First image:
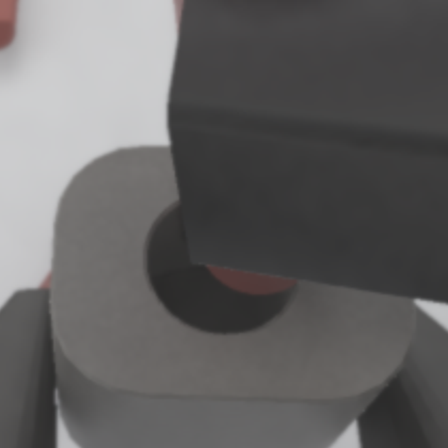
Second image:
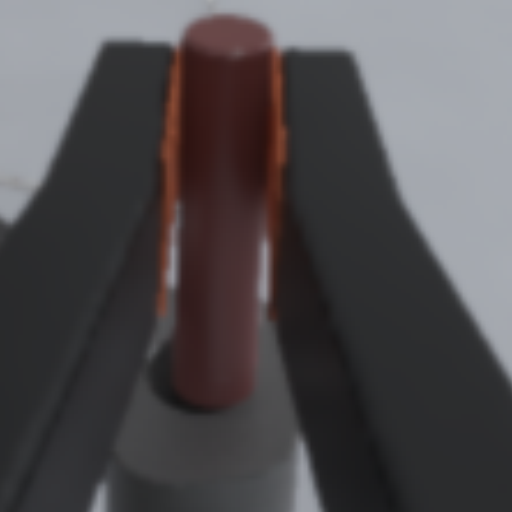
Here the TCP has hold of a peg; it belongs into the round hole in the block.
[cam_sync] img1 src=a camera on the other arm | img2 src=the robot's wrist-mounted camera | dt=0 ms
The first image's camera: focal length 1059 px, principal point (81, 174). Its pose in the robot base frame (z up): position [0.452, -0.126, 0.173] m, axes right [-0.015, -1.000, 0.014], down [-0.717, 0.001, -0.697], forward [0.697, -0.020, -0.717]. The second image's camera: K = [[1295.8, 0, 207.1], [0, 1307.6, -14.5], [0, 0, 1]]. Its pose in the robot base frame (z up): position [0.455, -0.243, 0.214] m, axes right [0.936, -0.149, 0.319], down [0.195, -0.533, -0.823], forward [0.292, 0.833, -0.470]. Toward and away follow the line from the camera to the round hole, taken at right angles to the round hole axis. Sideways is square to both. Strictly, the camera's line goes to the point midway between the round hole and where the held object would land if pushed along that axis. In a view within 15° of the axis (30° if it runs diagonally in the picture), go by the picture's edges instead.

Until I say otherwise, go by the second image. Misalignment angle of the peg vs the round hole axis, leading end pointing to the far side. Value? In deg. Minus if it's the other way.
-8
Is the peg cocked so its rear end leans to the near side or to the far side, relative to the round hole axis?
far side
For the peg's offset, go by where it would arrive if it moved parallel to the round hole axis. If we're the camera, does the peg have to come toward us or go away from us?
away from us
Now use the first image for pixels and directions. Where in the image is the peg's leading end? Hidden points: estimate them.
(258, 241)
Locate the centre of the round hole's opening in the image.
(222, 260)
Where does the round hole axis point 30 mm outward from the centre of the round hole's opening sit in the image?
(283, 56)
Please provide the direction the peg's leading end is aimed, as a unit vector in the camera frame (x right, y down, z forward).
[0.14, 0.47, 0.87]
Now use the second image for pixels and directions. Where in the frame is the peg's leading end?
(214, 382)
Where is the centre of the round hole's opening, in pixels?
(199, 369)
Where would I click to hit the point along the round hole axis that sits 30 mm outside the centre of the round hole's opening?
(207, 167)
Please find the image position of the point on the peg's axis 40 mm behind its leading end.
(226, 68)
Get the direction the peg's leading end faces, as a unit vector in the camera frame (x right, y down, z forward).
[-0.03, 0.92, 0.39]
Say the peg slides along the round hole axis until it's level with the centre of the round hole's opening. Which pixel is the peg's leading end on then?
(214, 388)
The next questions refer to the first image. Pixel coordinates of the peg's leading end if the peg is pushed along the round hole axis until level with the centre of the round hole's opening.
(257, 246)
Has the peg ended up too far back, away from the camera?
Yes
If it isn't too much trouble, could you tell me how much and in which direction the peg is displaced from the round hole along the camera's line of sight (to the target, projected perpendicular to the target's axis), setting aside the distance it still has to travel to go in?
2.2 mm away from the camera
